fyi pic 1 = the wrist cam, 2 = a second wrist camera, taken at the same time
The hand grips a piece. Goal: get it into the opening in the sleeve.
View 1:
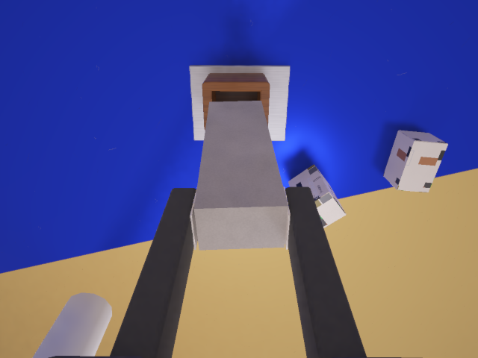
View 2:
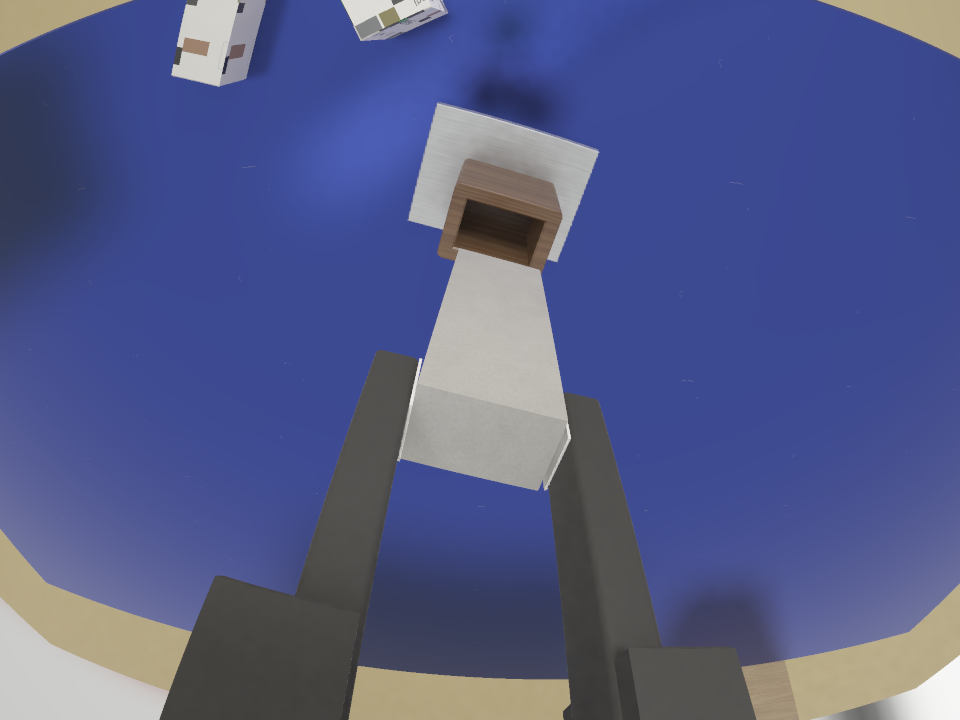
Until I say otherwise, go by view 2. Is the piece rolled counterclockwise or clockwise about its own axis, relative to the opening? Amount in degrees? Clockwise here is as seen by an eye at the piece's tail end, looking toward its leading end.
Counterclockwise, 1°
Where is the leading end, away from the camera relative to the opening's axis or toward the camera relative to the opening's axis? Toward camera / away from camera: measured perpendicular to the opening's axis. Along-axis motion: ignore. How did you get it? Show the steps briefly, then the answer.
View 2: leading end at (492, 282), opening at (498, 234)
View 1: leading end at (235, 116), opening at (236, 107)
Let g be the gap along the axis, d the offset away from view 2's camera, and s the offset to the right in view 2
s ≈ -1.2 mm
In view 2 it looks 21.5 mm out along the axis: 0.37 g + 0.93 d + 0.01 s = 21.5
In view 1 it looks 6.3 mm out along the axis: 0.23 g - 0.94 d + 0.25 s = 6.3
Solving: g = 46.9 mm, d = 4.5 mm
Answer: Away
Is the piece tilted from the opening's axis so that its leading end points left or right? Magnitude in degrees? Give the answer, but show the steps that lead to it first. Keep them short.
Leading end at (492, 282)
50 mm back along its center line: (489, 327)
If it were straight, that would be at (488, 343)
The difference has a component of 0.3 px right
At about 2.75 px/mm, that's 0.3 / 2.75 = 0.1 mm
Its tail end leans asin(0.1 / 50) = 0° that way
Answer: 0°
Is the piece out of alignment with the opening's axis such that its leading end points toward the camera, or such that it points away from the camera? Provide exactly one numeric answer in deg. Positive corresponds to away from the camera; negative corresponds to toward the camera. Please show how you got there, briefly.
Leading end at (492, 282)
50 mm back along its center line: (489, 327)
If it were straight, that would be at (488, 343)
The difference has a component of 15.9 px toward the camera
At about 2.32 px/mm, that's 15.9 / 2.32 = 6.9 mm
Its tail end leans asin(6.9 / 50) = 8° that way, so its leading end points away from the camera
Answer: +8
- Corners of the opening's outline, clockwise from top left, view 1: (211, 91), (260, 91), (259, 123), (212, 123)
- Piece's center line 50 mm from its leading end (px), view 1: (237, 149)
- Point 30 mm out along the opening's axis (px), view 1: (235, 116)
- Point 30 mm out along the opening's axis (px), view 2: (497, 257)
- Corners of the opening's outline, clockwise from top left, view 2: (467, 199), (545, 222), (528, 268), (453, 247)
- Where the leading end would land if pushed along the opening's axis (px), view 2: (495, 242)
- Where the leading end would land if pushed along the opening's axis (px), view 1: (236, 102)
